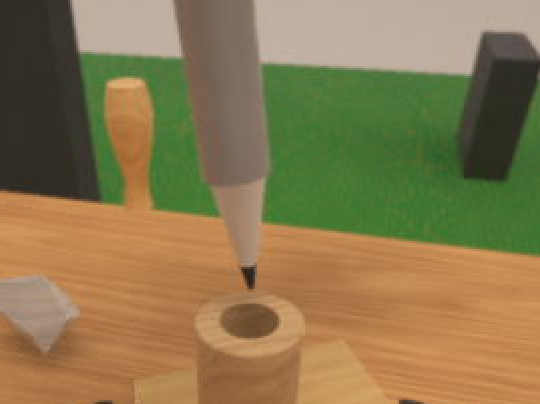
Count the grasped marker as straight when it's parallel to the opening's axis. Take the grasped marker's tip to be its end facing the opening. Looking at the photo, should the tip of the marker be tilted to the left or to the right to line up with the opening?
To the left.
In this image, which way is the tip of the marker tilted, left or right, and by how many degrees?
Right, 8 degrees
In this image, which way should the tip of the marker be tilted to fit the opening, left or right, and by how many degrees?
Left, 8 degrees
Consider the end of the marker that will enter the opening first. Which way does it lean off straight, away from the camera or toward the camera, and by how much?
Toward the camera, 2°
